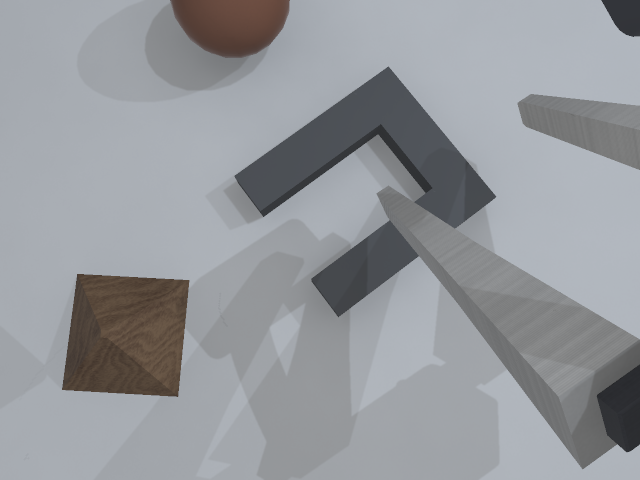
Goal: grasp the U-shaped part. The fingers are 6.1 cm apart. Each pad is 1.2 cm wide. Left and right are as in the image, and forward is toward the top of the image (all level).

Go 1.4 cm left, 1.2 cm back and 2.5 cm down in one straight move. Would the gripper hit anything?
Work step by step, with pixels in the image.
Path of the gripper's tip: (456, 154) to (411, 199)
Height above the table: 3.5 cm to 1.0 cm
After 2.5 cm, a finger hits the U-shaped part at (363, 239).
Answer: Yes.
